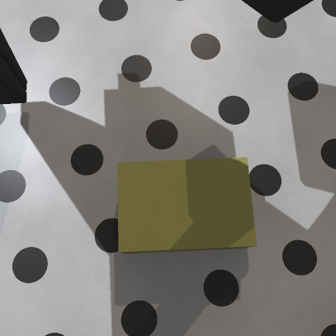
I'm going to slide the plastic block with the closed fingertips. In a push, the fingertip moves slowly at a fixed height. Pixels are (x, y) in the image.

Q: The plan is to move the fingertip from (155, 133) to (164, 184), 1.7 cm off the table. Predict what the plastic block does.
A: It slides, and turns counterclockwise by about 5° (seen from above).
